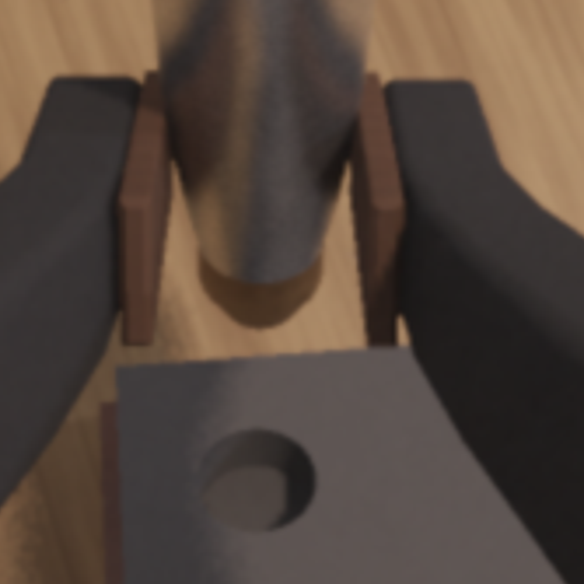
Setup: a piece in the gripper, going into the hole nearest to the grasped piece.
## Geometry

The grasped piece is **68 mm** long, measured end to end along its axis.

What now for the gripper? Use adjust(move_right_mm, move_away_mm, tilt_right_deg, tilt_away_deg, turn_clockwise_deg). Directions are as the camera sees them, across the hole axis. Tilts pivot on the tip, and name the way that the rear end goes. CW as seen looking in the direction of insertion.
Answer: adjust(-0.1, 0.0, 0, 0, 0)
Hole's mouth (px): (256, 479)
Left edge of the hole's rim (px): (196, 479)
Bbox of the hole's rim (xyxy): [196, 429, 316, 532]
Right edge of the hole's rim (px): (316, 479)
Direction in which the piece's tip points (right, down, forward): [-0.01, 0.72, 0.69]
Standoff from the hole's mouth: 26.5 mm
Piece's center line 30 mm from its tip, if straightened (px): (262, 27)
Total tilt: 0°
